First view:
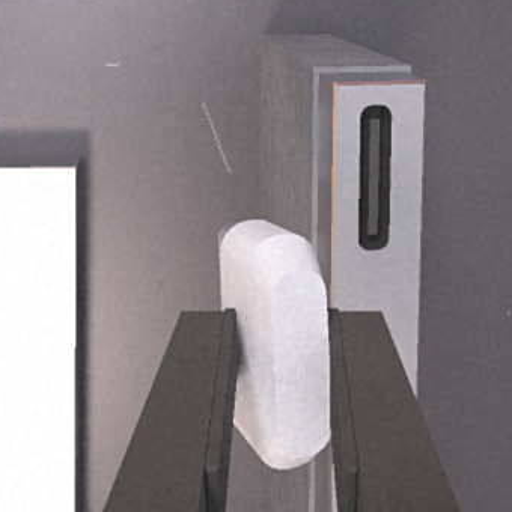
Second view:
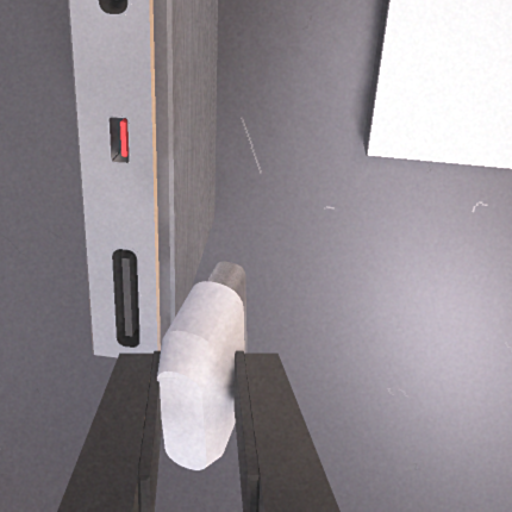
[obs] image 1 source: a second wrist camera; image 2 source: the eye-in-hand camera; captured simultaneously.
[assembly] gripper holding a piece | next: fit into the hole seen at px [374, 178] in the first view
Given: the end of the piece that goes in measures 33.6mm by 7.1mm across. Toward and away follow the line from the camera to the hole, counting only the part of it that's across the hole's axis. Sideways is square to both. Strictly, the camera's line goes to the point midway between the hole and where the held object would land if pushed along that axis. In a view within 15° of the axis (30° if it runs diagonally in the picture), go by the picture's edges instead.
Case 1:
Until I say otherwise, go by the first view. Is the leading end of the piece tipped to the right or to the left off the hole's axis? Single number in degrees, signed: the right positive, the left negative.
-15
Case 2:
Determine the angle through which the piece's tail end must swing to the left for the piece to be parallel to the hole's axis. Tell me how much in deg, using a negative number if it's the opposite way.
15
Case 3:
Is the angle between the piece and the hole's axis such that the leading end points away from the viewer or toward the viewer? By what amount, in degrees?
Away, 1°
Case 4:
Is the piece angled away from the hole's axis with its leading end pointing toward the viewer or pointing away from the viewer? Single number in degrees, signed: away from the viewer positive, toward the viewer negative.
1
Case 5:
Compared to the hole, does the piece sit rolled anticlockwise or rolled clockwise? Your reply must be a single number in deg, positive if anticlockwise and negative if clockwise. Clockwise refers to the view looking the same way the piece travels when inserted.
1
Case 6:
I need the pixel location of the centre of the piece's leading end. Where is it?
[239, 310]
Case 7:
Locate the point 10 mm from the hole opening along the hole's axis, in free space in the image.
[388, 191]
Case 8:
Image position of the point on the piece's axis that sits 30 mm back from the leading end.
[302, 362]
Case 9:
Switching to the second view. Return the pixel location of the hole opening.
[126, 299]
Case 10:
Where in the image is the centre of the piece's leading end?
[232, 317]
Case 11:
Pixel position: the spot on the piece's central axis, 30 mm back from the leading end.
[182, 422]
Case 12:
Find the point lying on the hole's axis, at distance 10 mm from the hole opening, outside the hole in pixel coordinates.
[116, 320]
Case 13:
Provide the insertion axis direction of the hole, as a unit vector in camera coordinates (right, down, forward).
[0.17, -0.35, 0.92]
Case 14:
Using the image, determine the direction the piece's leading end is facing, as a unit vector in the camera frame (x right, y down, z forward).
[0.37, -0.47, 0.80]
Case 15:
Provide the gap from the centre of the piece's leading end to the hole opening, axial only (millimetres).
26.0 mm
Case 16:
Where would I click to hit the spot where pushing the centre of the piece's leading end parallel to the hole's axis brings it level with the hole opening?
[243, 260]
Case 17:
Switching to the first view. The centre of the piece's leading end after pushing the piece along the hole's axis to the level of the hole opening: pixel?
[225, 259]
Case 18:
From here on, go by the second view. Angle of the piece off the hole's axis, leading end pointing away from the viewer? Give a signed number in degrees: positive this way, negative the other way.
-12
